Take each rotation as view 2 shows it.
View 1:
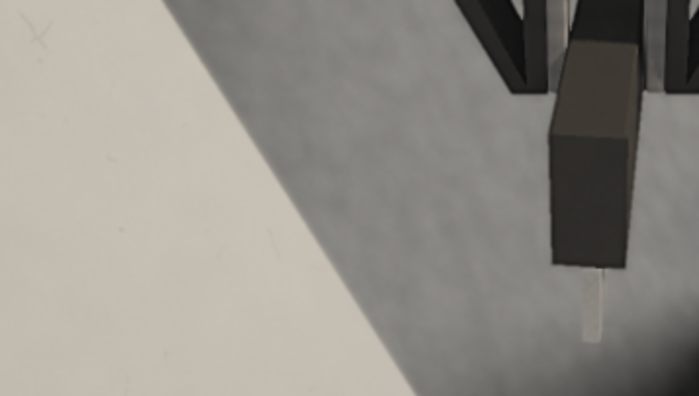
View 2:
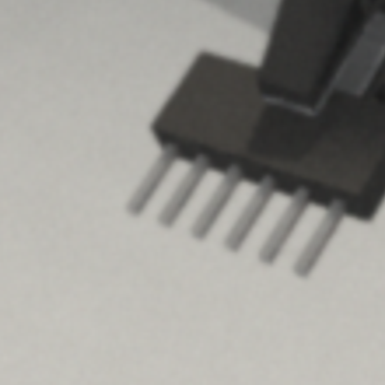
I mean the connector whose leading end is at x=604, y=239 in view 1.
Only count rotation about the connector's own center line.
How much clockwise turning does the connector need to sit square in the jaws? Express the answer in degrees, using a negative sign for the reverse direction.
5

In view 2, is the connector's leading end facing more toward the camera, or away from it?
Toward

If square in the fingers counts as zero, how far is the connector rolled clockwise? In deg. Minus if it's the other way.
-5

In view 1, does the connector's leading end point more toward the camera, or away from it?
Away
